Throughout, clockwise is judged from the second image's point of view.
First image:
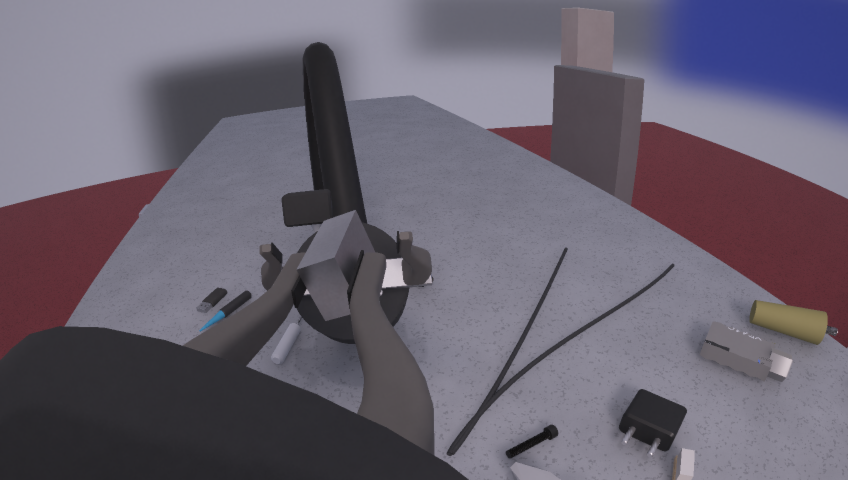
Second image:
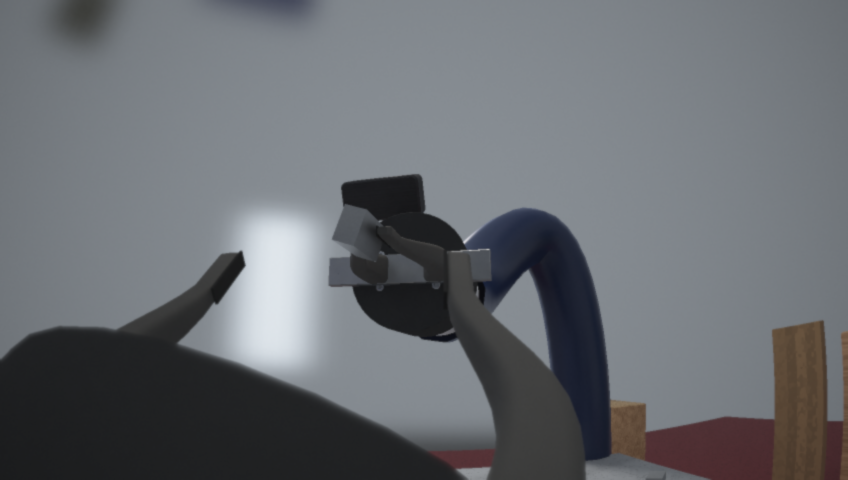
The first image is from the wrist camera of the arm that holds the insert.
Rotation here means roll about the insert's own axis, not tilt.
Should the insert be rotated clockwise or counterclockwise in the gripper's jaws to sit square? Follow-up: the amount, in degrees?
Counterclockwise, 19°

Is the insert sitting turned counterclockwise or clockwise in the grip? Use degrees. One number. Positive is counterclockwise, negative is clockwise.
-19
